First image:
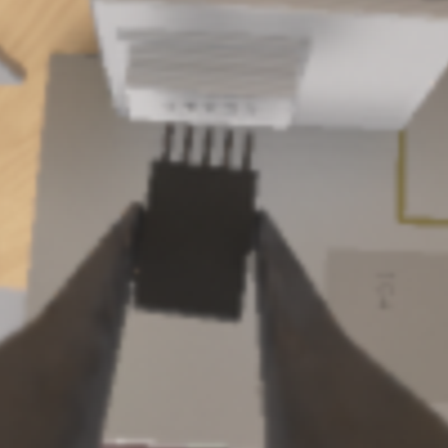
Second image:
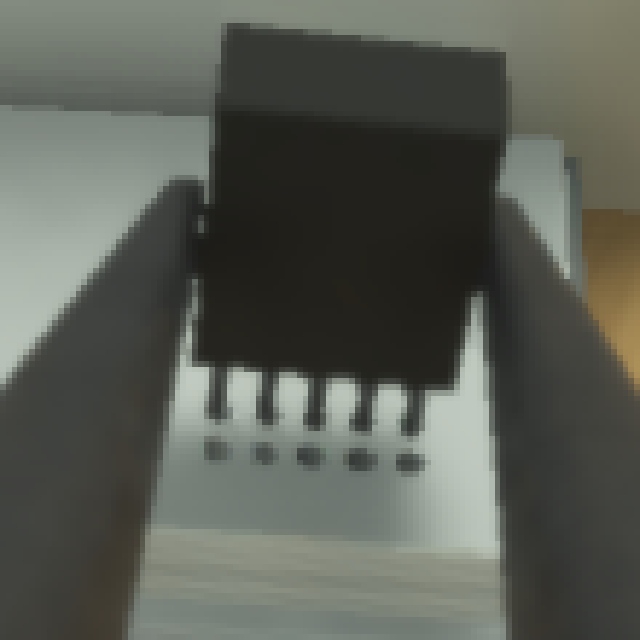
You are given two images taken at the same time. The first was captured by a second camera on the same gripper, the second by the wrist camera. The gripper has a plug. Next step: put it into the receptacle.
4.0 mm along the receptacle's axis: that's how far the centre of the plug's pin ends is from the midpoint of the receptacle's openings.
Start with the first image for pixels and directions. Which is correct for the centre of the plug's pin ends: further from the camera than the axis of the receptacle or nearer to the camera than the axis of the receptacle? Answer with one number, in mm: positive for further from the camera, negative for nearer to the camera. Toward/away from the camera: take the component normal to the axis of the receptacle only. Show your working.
The first image: tip at (209, 130), receptacle at (210, 109)
The second image: tip at (314, 401), receptacle at (314, 435)
Let g be the gap along the axis, d the offset away from the first image's camera, and s the offset to the right in the first image
s ≈ 0.1 mm
In the first image it looks 3.8 mm out along the axis: 0.96 g + 0.29 d = 3.8
In the second image it looks 2.4 mm out along the axis: 0.62 g + 0.78 d = 2.4
Solving: g = 4.0 mm, d = -0.1 mm
Final answer: -0.1
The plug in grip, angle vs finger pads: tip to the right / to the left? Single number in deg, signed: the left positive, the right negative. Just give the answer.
-4
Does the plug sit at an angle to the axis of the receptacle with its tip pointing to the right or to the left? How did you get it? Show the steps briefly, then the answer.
Tip at (209, 130)
30 mm back along its center line: (188, 300)
If it were straight, that would be at (200, 301)
The difference has a component of 11.8 px to the left
At about 5.91 px/mm, that's 11.8 / 5.91 = 2.0 mm
Its rear end leans asin(2.0 / 30) = 4° that way, so its tip points to the right
Final answer: Right
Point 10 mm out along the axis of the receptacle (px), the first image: (207, 164)
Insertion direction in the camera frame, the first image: [0.07, -0.96, 0.28]
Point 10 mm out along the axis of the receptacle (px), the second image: (318, 345)
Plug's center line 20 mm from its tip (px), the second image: (343, 211)
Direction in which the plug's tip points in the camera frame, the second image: [-0.06, 0.75, 0.66]
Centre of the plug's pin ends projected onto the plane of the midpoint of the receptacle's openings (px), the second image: (312, 436)
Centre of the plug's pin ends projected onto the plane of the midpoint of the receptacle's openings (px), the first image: (211, 108)
